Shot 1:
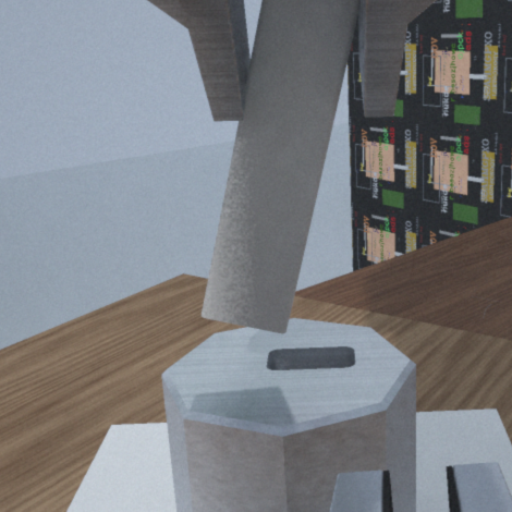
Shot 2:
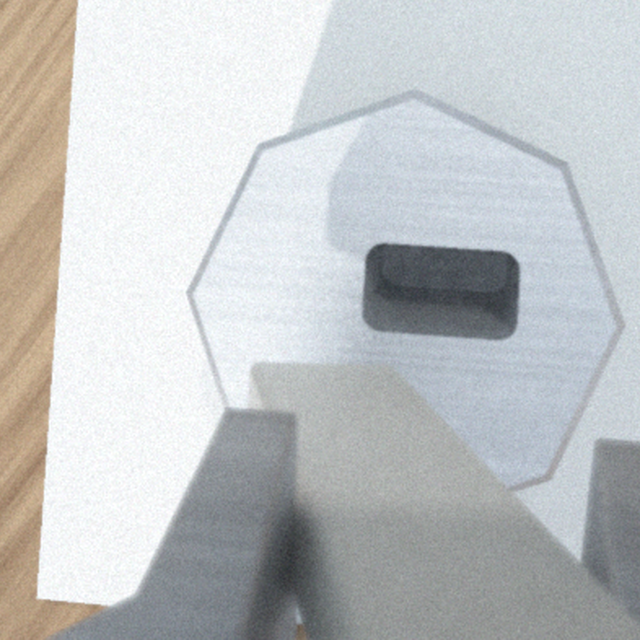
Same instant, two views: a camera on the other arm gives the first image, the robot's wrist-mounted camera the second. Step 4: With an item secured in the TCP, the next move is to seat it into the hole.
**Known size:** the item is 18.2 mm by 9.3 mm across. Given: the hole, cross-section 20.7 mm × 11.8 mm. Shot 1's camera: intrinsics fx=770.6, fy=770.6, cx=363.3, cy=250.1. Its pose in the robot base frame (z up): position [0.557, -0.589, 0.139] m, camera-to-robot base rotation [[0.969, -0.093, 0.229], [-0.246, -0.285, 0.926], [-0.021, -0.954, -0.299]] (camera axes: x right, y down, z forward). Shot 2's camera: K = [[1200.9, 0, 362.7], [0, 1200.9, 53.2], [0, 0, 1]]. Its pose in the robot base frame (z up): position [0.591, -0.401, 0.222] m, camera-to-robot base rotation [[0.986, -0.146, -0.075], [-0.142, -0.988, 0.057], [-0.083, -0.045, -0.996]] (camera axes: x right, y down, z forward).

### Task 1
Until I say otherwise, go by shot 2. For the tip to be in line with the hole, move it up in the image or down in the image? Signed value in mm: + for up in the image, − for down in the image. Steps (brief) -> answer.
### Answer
Tip at (322, 402), hole at (440, 291)
Gap along the axis ≈ 15.7 mm
Pushed straight in, it lands at (336, 373)
Its miss has a component of 83.9 px down in the image
Scale that way ≈ 7.57 px/mm
Offset = 83.9 / 7.57 = 11.1 mm
=> 11.1

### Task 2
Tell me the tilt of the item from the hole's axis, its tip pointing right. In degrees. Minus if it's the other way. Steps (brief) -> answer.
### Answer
Tip at (322, 402)
50 mm back along its center line: (410, 551)
If it were straight, that would be at (249, 556)
The difference has a component of 159.2 px right
At about 12.52 px/mm, that's 159.2 / 12.52 = 12.7 mm
Its back end leans asin(12.7 / 50) = 15° that way, so its tip points left
=> -15

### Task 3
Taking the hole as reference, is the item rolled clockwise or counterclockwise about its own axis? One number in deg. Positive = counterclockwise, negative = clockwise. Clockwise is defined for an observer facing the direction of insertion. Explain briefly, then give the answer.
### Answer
Across its tip, its midline runs from (247, 400) to (396, 403)
Matched to the hole, that would run from (247, 401) to (396, 403)
So it's rolled about 0°
=> 0

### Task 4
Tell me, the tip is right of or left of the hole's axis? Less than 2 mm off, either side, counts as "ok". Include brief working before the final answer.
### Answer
Tip at (322, 402), hole at (440, 291)
Gap along the axis ≈ 15.7 mm
Pushed straight in, it lands at (336, 373)
Its miss has a component of 104.5 px left
Scale that way ≈ 7.48 px/mm
Offset = 104.5 / 7.48 = 14.0 mm
=> left
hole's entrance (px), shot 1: (311, 358)
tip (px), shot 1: (245, 317)
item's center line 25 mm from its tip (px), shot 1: (268, 207)
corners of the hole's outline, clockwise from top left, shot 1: (269, 349), (354, 346), (356, 367), (265, 371)
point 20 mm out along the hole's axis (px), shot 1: (307, 278)
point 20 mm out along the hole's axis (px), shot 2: (437, 317)
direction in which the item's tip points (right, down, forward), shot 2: [-0.17, 0.05, 0.98]
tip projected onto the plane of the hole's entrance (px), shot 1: (250, 383)
